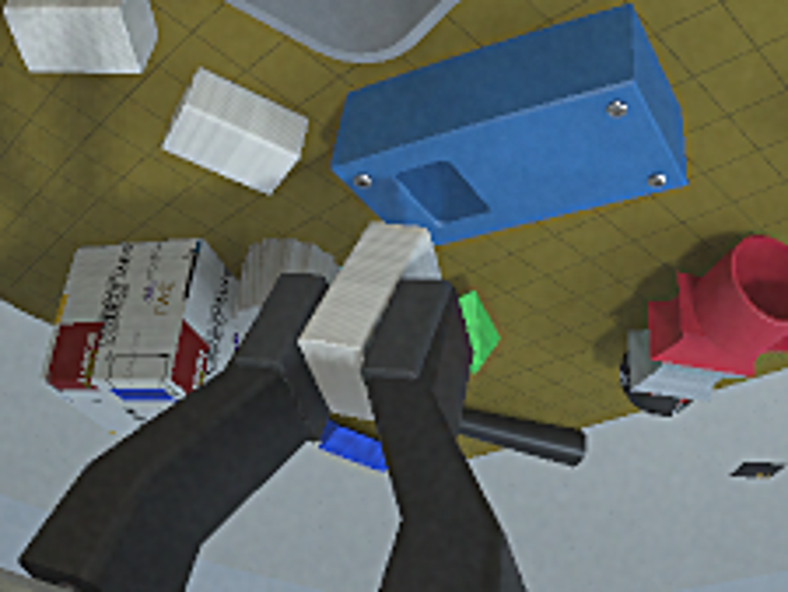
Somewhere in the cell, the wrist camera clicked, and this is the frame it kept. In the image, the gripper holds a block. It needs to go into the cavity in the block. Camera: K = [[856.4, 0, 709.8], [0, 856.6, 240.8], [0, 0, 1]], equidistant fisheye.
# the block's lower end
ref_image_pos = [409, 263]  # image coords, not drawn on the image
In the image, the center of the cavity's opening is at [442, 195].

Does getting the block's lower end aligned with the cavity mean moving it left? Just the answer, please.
no
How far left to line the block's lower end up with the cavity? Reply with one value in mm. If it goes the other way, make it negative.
-5.3
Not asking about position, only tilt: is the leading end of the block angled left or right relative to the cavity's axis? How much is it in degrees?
17° right
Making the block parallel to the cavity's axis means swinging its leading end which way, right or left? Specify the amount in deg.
17° left
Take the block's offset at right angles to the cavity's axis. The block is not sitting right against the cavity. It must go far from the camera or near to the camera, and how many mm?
Far from the camera, by 13.4 mm.
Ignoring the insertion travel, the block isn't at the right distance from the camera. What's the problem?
It's too close to the camera.
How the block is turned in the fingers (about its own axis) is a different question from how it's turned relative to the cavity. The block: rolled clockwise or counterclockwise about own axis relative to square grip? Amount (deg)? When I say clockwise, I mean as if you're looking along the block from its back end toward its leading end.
1° clockwise
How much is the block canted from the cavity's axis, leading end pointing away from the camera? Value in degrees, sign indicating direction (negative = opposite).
12
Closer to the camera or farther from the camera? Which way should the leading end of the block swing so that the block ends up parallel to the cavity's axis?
closer
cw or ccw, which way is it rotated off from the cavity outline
cw
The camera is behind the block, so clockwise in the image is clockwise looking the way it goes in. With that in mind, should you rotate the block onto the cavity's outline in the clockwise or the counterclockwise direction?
Rotate it in the counterclockwise direction.
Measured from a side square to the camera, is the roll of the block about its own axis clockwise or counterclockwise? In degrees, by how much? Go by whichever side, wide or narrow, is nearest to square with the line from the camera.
34° counterclockwise
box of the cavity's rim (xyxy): [392, 160, 491, 226]
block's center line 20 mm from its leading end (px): [368, 338]
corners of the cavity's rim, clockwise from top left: [392, 176], [446, 160], [491, 213], [439, 226]
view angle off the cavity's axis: 54°
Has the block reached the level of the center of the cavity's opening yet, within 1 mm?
no
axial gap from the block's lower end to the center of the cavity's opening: 26.5 mm
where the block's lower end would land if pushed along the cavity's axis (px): [423, 155]
